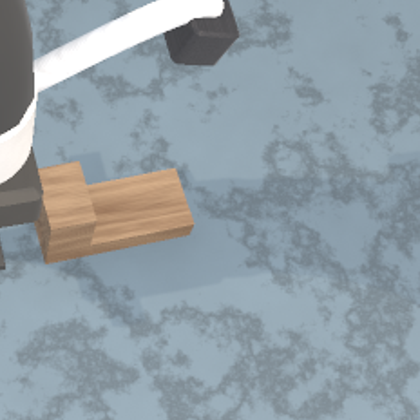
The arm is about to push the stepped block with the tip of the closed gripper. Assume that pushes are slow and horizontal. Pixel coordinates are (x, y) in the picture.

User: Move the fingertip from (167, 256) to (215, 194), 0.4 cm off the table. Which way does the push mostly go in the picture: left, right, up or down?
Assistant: up

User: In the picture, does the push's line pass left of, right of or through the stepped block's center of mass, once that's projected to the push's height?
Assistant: Right of it

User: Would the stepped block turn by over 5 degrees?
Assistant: Yes.
